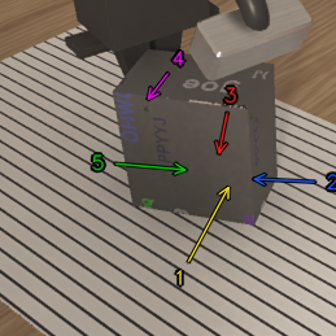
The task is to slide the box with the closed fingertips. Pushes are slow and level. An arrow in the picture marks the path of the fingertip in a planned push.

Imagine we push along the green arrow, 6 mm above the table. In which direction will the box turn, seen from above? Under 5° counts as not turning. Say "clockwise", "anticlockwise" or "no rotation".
clockwise
